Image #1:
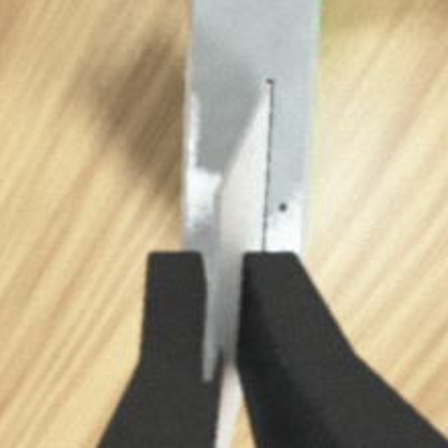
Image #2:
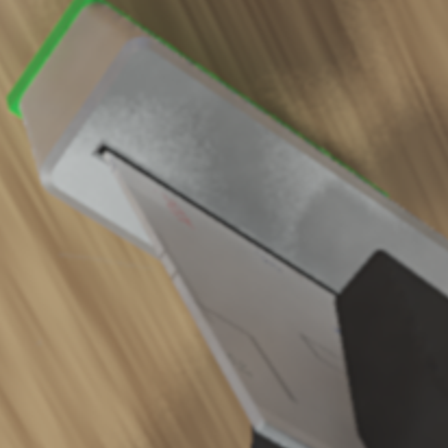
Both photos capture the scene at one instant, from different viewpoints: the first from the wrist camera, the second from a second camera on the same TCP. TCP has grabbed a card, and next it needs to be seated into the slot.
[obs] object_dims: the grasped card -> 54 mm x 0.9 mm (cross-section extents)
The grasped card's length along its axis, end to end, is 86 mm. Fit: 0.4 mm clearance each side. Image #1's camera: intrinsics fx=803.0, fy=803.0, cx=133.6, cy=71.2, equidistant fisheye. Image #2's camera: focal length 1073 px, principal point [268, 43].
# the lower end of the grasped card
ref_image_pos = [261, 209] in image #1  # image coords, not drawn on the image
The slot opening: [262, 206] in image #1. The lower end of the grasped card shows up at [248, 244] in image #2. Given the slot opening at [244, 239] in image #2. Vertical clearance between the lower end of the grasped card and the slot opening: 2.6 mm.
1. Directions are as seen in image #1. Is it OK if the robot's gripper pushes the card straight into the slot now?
Yes. It's lined up and straight, so push it straight in.
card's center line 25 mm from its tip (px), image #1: [251, 248]
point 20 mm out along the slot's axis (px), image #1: [255, 235]
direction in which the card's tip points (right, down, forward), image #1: [0.22, -0.12, 0.97]
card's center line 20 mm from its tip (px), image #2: [285, 289]
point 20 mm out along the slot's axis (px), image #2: [280, 283]
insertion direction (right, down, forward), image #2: [-0.27, -0.13, 0.95]
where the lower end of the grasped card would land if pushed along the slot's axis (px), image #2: [243, 239]
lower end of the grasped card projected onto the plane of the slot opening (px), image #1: [262, 206]
